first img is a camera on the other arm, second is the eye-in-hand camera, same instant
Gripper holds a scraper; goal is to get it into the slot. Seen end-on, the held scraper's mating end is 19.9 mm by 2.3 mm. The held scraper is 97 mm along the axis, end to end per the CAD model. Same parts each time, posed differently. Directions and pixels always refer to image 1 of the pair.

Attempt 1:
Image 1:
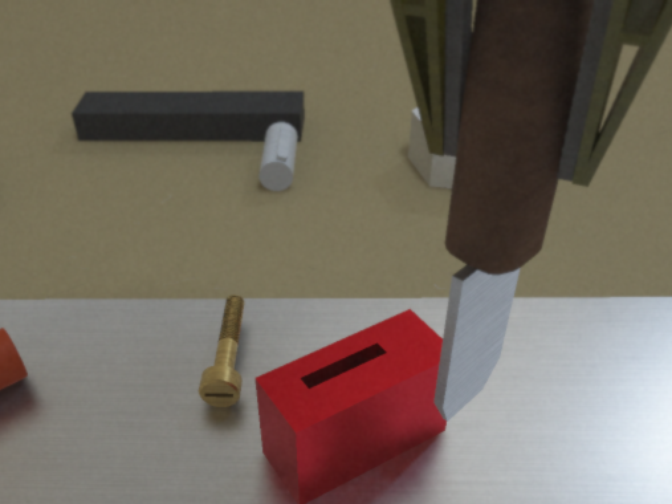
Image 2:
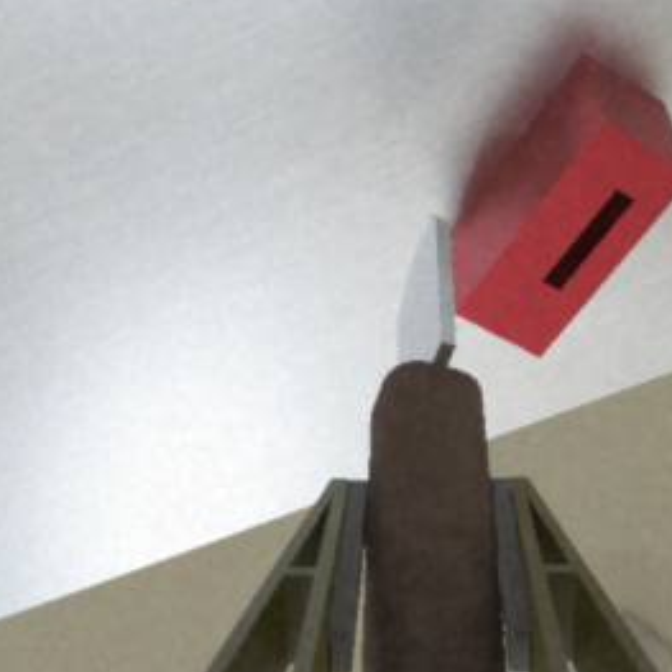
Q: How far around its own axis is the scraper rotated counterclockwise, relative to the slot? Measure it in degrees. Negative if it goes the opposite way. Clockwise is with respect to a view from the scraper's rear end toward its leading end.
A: 14
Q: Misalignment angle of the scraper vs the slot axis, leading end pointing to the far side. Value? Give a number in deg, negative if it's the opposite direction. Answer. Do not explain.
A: 0
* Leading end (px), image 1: (463, 404)

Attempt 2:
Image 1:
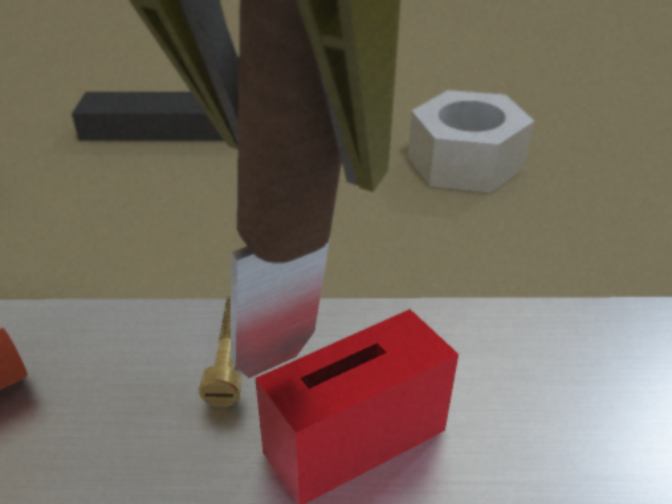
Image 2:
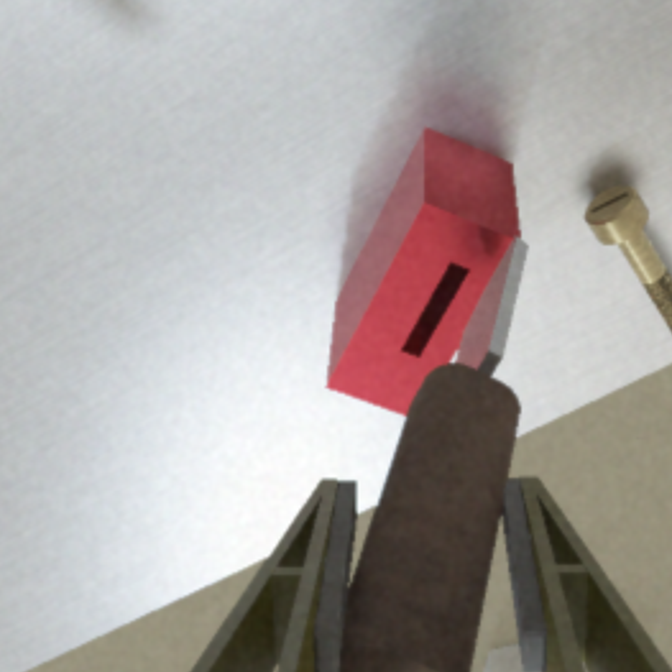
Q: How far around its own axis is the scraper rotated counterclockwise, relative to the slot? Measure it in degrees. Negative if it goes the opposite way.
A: 1
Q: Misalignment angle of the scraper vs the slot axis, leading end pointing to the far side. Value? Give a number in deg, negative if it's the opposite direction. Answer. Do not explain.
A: 9
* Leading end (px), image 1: (271, 365)

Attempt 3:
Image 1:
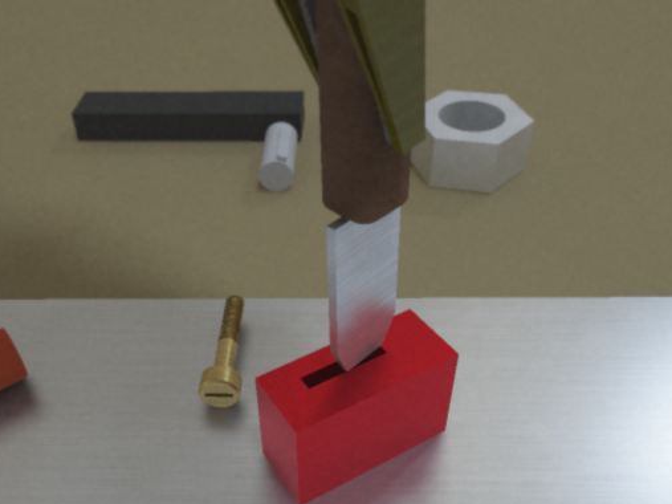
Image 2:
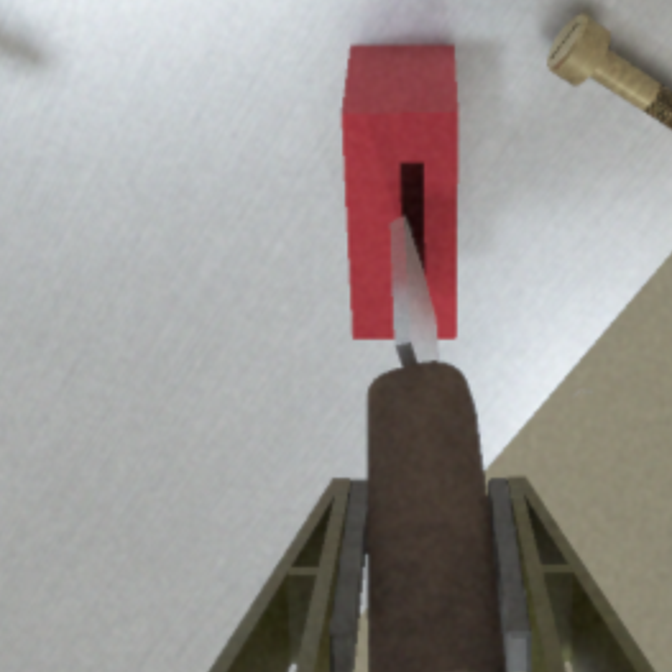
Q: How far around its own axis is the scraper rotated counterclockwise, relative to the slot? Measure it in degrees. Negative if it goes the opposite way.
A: 15
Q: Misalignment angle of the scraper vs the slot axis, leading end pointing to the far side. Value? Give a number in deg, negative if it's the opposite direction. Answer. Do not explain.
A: -2
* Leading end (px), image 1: (363, 356)
